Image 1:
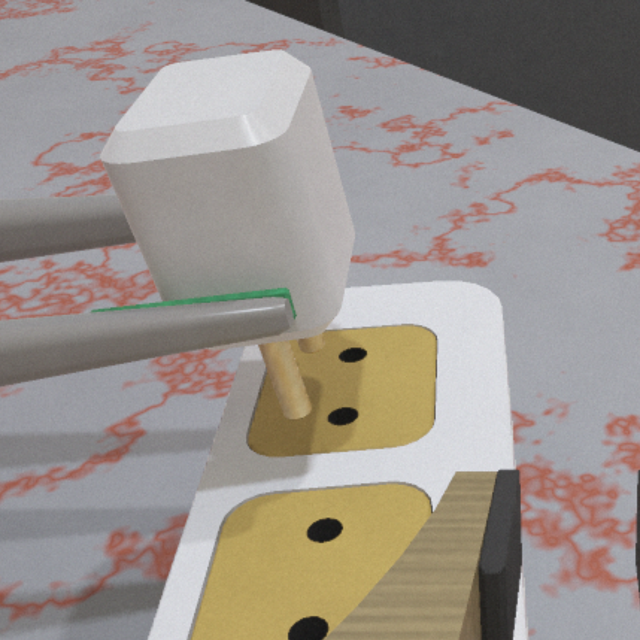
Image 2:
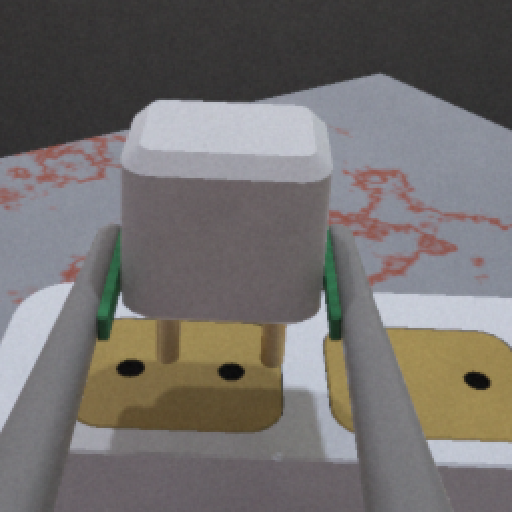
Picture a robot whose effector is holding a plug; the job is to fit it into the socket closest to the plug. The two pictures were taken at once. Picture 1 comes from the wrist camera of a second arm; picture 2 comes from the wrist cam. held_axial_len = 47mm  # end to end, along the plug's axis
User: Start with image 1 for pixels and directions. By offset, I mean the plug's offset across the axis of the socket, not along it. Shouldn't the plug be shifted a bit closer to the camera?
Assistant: No
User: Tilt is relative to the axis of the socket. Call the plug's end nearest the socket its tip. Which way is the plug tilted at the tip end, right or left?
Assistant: Right
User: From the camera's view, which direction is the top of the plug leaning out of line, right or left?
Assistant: Left
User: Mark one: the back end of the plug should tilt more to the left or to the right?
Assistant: right
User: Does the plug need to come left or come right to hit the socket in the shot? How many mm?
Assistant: Right, 7 mm
